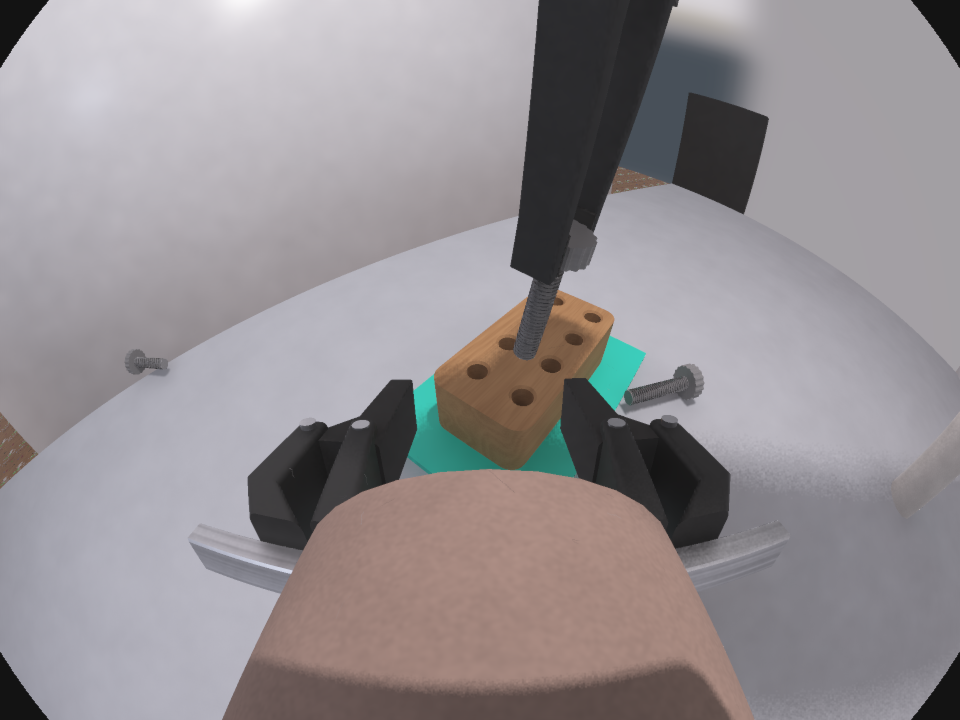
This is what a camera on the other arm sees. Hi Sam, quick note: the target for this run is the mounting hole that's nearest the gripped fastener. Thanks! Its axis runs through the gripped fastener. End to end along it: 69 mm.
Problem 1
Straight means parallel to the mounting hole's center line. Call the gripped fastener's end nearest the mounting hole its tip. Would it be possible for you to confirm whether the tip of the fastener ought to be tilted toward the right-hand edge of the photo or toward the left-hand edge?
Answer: It ought to be tilted toward the right-hand edge.

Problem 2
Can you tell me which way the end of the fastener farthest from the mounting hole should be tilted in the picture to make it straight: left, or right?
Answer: Left

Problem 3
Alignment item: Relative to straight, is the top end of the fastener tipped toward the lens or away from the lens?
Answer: The top end is tipped 3° toward the lens.

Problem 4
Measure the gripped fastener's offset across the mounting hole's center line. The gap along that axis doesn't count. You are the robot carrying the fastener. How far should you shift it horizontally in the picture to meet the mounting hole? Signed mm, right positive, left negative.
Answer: +2.5 mm
